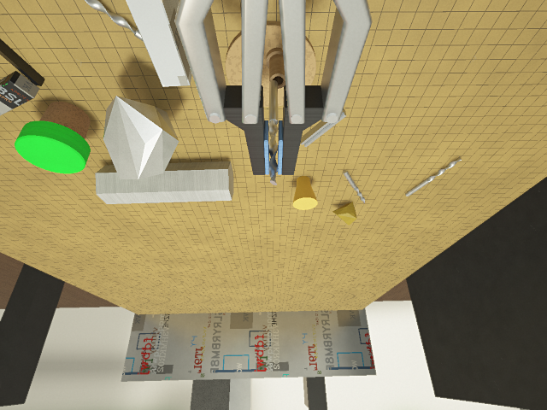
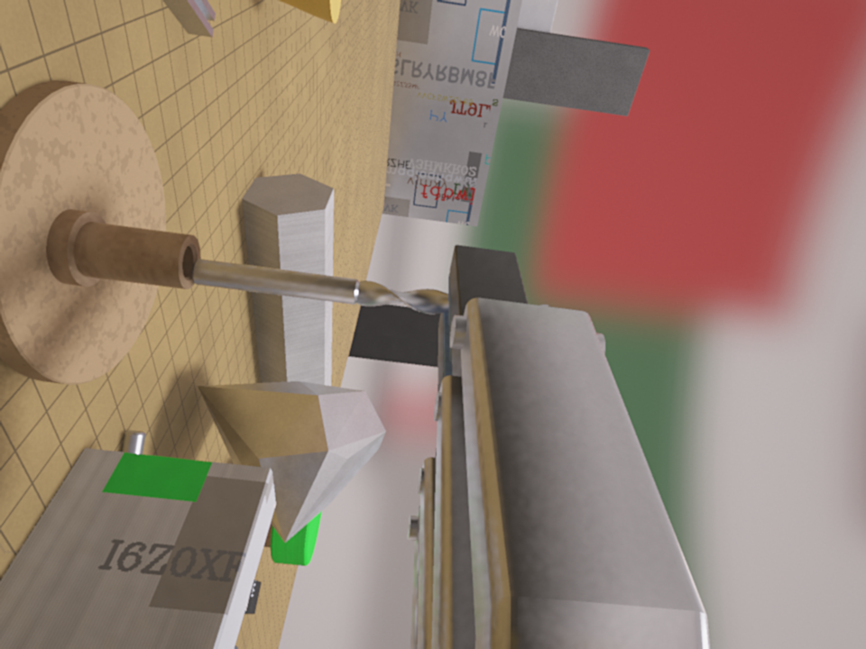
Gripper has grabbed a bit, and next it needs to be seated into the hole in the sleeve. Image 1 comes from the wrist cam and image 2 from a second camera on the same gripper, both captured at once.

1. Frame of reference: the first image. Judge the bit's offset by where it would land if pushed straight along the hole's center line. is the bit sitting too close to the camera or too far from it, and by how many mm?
too far from the camera, 1.1 mm
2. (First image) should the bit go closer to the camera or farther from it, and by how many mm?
closer to the camera, 1.1 mm
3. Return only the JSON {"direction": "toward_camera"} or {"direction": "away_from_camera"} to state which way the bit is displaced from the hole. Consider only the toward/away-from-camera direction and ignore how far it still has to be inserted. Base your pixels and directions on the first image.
{"direction": "away_from_camera"}
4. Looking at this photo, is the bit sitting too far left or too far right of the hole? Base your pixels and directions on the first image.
It's sitting too far left.
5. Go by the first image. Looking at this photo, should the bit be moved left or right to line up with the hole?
It should be moved right.
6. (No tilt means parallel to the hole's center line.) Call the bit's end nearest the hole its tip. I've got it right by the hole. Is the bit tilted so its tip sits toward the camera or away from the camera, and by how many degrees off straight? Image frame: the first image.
Tip toward the camera, 1.5°
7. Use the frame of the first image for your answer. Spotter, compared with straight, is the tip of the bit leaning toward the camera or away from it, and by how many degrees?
Toward the camera, 1.5°
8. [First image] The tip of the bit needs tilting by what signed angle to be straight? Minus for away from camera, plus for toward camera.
-1.5°
